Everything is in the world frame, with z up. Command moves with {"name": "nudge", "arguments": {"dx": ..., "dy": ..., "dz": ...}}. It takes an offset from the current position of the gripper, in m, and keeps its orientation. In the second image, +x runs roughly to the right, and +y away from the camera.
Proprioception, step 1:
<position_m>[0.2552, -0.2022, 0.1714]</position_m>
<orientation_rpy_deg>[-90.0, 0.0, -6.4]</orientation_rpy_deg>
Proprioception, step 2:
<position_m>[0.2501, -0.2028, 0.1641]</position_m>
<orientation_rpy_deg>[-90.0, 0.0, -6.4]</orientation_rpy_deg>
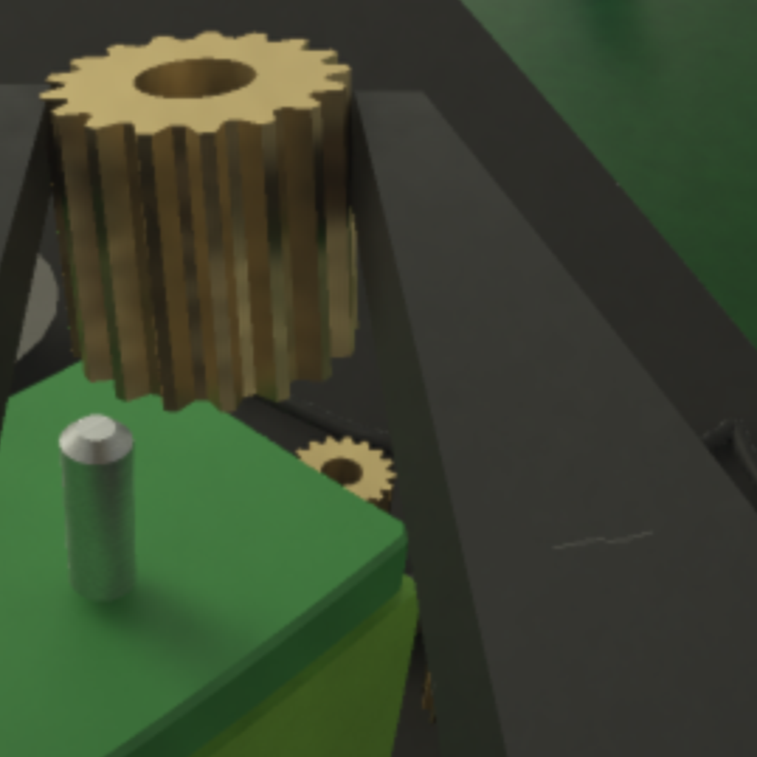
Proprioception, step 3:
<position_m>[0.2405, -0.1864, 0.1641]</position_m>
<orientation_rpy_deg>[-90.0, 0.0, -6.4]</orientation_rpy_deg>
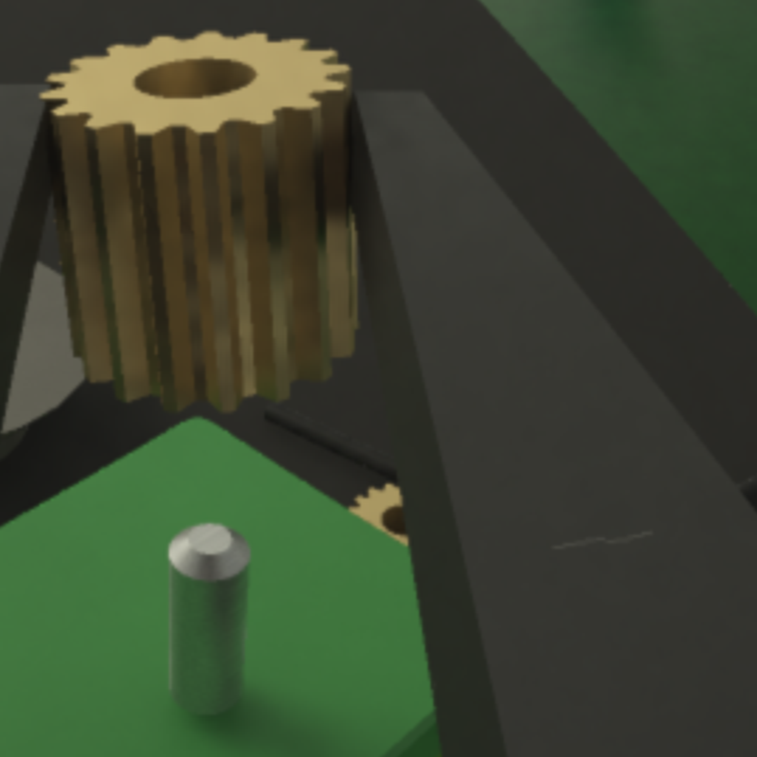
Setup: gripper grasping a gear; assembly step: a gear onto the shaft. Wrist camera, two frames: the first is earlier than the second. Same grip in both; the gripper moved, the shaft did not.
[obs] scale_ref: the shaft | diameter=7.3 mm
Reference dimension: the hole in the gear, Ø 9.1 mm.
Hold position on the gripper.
{"name": "nudge", "arguments": {"dx": 0.0000, "dy": 0.0000, "dz": 0.0000}}
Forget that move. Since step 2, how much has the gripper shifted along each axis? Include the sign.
[-0.0096, 0.0164, 0.0000]
